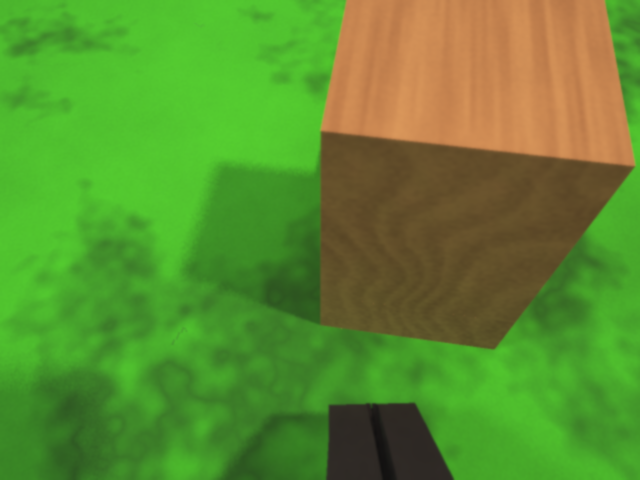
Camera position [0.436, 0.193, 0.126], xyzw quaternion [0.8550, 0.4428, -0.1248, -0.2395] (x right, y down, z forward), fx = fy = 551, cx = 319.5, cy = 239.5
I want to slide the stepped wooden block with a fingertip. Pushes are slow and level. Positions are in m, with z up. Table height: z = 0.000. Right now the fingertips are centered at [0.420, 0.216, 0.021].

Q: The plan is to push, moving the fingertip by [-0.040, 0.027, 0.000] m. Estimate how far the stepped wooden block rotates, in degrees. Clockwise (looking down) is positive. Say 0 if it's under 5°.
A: 10

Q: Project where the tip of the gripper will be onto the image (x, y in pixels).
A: [357, 200]

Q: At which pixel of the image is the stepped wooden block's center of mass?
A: [431, 157]

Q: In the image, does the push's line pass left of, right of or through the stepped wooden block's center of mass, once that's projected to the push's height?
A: Left of it
